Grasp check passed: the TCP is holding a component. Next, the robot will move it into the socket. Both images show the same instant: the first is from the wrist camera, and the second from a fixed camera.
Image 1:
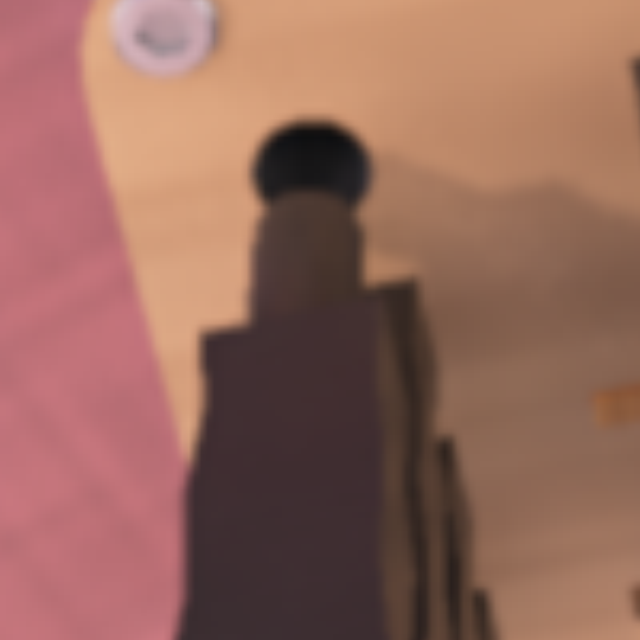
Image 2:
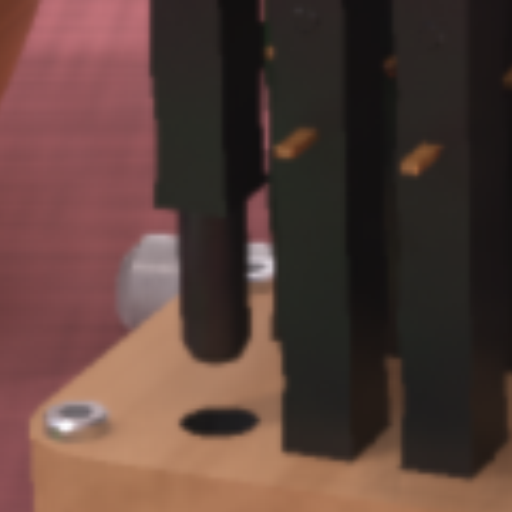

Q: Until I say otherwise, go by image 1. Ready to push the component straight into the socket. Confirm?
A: Yes. It's lined up and straight, so push it straight in.
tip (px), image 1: (309, 226)
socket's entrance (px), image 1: (312, 172)
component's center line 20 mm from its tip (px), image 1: (303, 423)
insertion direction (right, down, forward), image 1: [-0.09, -0.38, 0.92]
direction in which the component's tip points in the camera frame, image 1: [-0.09, -0.38, 0.92]
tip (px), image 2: (216, 354)
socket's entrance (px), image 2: (219, 422)
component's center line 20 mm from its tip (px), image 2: (210, 144)
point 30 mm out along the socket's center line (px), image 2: (209, 108)
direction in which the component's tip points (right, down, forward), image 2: [-0.02, 0.93, 0.36]
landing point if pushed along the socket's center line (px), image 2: (219, 422)
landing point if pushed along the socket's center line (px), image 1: (310, 172)
